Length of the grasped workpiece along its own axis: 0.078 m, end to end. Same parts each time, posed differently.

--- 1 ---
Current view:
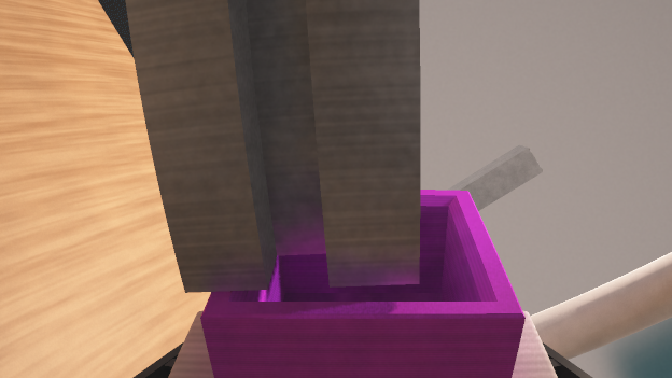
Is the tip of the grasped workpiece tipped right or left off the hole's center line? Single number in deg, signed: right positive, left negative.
3

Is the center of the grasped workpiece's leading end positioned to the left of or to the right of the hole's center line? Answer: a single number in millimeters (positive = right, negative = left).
-8.0
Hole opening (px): (362, 237)
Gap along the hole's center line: 1.0 mm

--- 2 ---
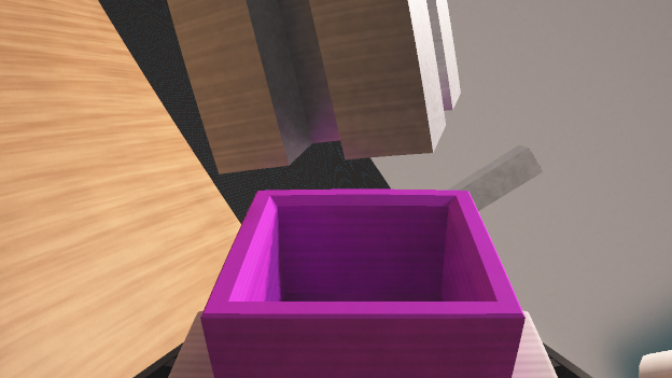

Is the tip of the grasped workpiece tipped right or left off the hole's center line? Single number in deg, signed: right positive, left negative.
11

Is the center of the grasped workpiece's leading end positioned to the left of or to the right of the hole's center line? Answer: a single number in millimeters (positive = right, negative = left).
-1.7
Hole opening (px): (362, 237)
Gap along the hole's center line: 15.0 mm
